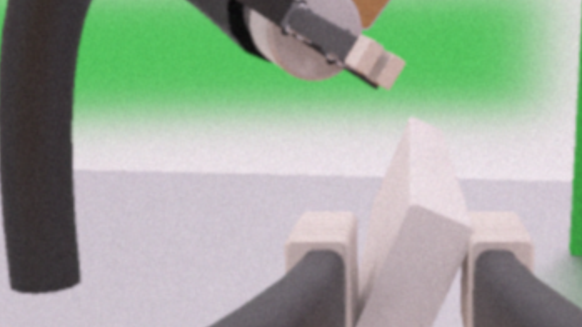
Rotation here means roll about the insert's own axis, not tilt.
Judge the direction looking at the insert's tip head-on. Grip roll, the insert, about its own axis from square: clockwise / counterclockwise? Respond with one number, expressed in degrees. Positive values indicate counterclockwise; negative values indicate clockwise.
23
